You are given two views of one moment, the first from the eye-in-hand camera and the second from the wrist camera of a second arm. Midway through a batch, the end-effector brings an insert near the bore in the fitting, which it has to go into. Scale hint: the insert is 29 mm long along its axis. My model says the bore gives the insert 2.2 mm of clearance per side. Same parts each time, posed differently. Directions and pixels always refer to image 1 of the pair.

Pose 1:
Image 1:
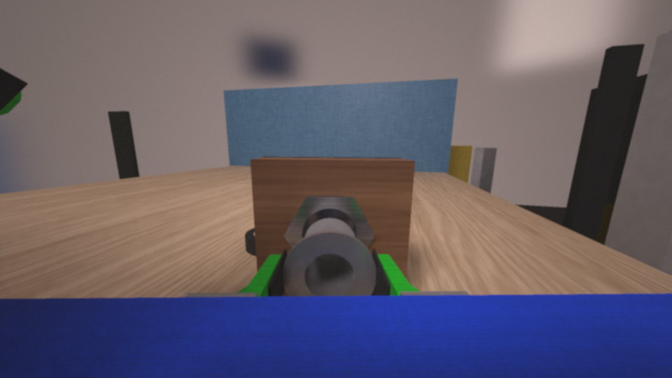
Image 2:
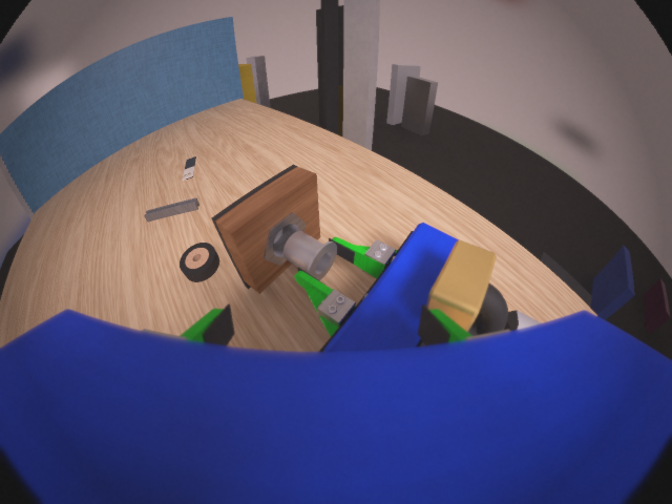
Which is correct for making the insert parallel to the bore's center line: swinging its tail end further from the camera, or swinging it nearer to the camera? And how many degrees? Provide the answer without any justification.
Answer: 0 degrees

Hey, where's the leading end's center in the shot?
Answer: (329, 242)

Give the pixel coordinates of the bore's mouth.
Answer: (329, 235)

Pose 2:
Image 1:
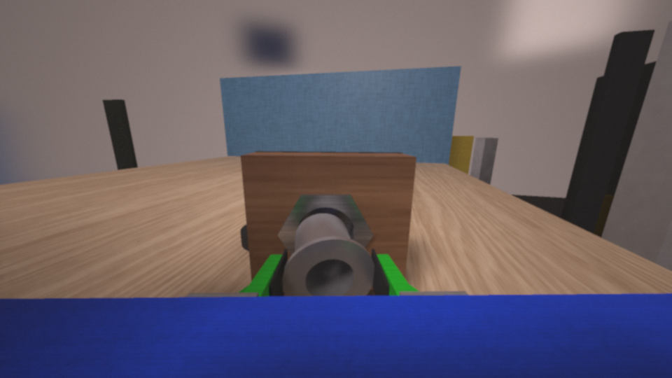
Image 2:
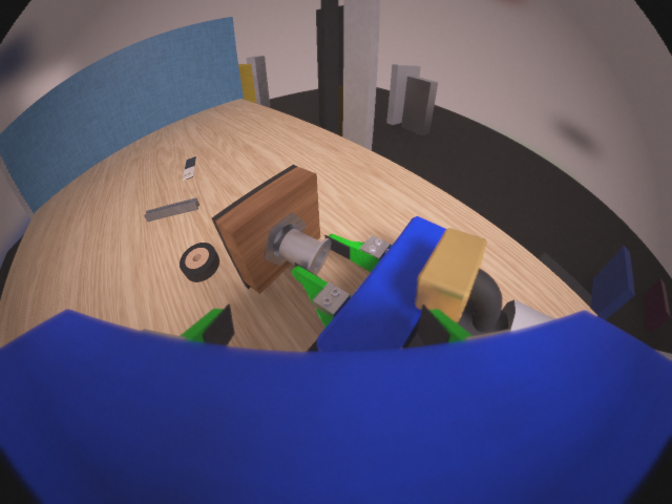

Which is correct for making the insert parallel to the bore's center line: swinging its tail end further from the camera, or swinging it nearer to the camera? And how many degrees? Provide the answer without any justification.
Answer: 6 degrees nearer

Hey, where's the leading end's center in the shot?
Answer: (321, 236)

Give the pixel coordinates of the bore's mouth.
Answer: (325, 235)

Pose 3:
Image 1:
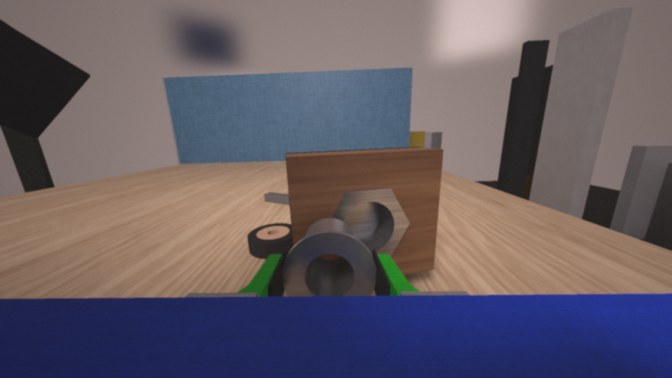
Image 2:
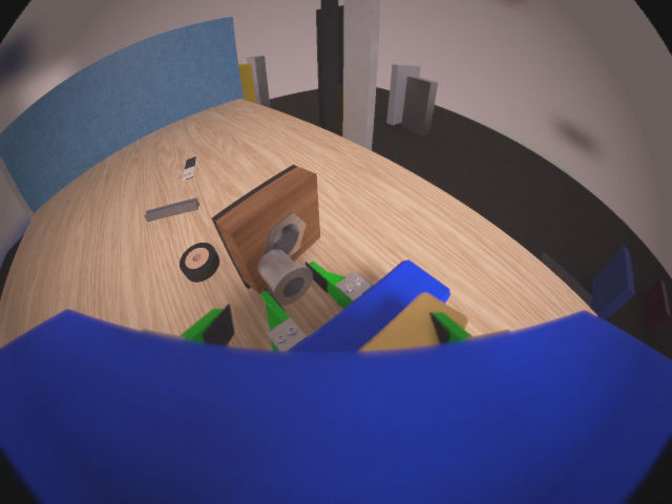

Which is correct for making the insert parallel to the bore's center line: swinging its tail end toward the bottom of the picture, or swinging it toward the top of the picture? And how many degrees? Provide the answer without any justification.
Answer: 2 degrees down

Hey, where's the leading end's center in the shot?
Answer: (329, 242)

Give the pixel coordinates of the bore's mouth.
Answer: (368, 228)

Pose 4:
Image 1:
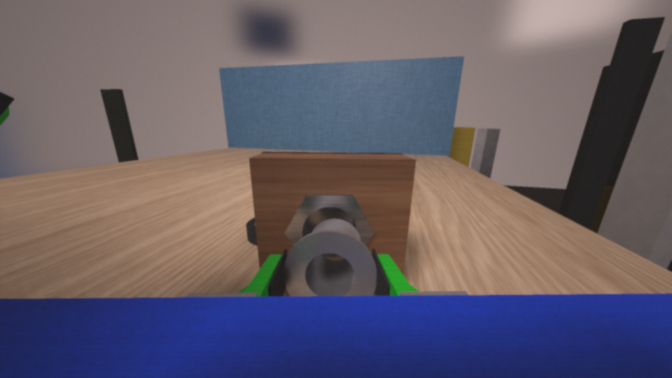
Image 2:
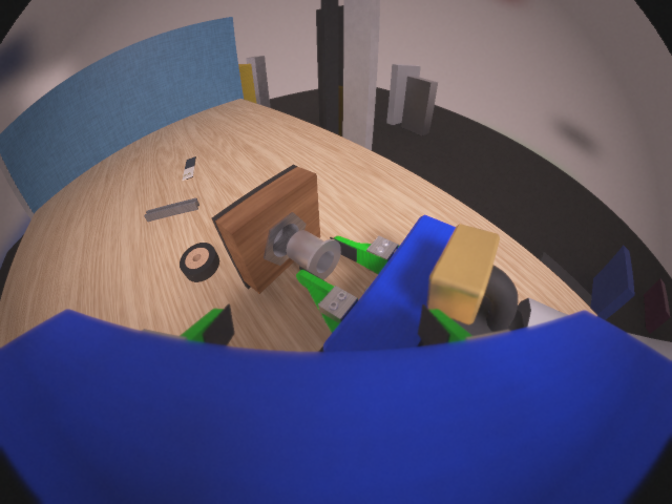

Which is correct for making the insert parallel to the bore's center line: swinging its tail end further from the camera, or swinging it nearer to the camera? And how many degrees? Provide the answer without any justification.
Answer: 6 degrees further

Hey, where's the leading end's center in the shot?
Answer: (335, 243)

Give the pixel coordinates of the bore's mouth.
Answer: (329, 232)

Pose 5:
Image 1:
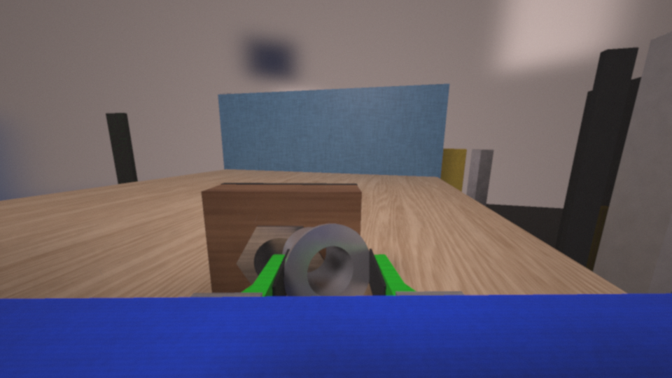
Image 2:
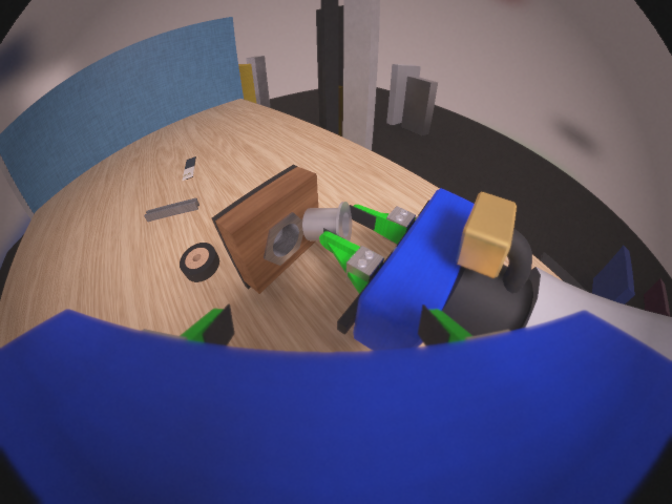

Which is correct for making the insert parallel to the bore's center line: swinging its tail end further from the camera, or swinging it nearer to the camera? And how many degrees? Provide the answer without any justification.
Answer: 20 degrees further

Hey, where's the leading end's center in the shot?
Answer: (308, 253)

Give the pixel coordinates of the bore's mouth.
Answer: (281, 263)
